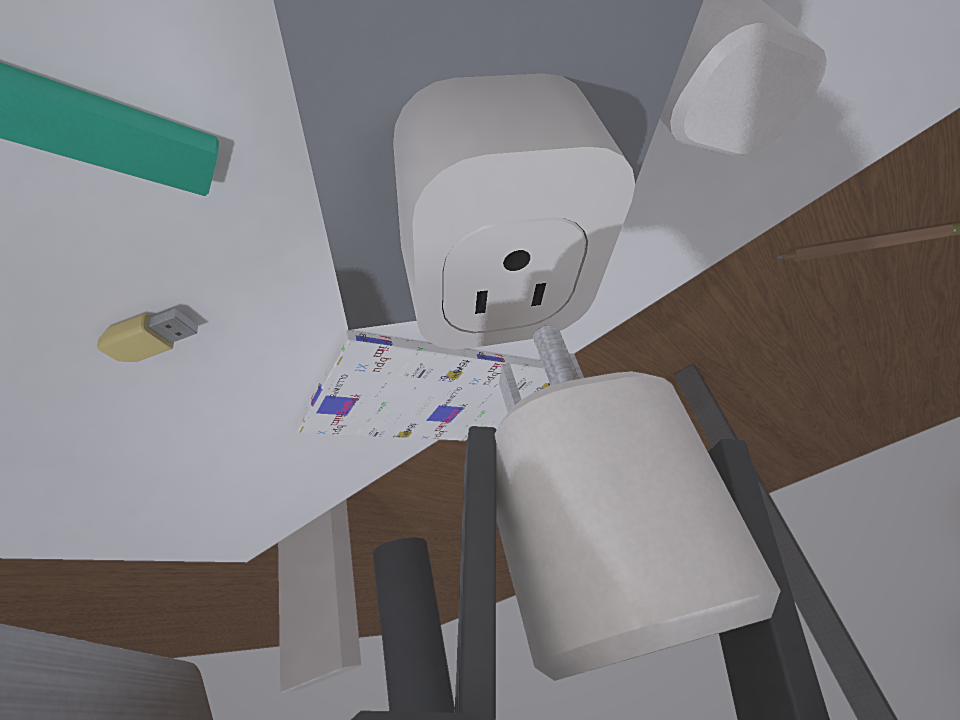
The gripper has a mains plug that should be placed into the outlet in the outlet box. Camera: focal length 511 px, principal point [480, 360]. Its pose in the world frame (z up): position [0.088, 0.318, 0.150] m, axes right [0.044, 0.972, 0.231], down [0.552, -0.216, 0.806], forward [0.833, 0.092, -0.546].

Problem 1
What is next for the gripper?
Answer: It's lined up and straight, so push it straight in.

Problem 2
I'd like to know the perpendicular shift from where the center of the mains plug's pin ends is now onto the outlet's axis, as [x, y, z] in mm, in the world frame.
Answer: [0.3, -0.1, 0.0]

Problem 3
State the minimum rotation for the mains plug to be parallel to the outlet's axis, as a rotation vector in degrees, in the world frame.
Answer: [0, 0, 0]

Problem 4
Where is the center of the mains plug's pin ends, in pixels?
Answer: [539, 351]

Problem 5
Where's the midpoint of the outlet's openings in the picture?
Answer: [513, 281]

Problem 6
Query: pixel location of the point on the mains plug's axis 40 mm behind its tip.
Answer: [623, 575]

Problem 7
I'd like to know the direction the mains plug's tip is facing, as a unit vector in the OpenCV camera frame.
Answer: [-0.23, -0.81, 0.54]

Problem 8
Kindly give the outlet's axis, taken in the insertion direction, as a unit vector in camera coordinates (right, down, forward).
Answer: [-0.23, -0.81, 0.55]

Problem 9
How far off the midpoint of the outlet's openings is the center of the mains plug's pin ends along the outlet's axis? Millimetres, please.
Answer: 18.1 mm

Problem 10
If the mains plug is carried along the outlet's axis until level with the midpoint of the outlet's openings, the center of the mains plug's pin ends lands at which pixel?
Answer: [513, 280]

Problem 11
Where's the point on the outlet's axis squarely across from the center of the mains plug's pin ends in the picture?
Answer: [539, 352]
